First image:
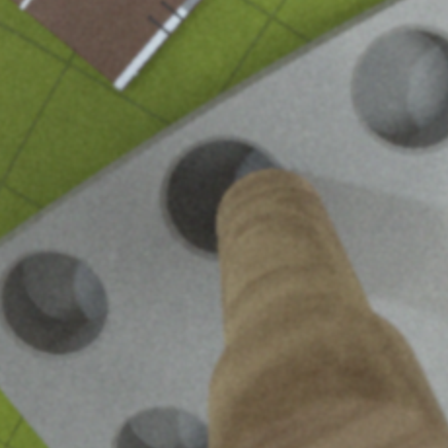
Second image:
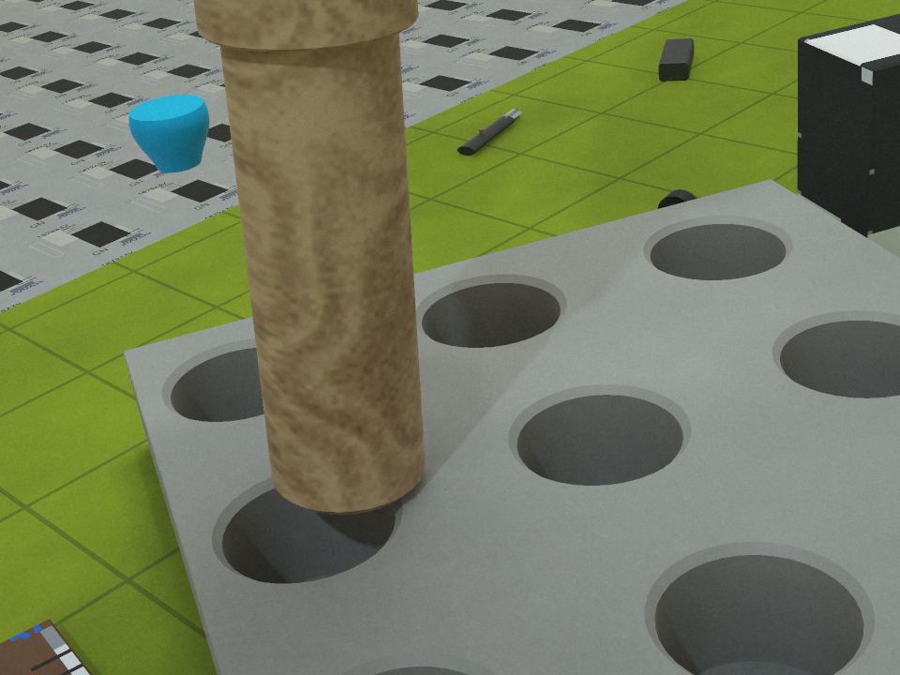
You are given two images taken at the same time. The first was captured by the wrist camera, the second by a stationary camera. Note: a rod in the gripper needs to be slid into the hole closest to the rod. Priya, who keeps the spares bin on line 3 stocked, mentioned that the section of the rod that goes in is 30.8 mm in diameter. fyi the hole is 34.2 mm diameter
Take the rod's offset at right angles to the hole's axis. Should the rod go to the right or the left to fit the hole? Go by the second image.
It should go to the left.

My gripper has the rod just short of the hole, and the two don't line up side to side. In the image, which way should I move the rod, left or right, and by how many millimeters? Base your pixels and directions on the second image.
Left, 9.8 mm

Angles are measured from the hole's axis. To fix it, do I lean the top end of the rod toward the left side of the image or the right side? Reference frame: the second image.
Left side

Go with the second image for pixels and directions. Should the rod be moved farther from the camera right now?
No

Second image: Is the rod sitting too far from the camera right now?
Yes
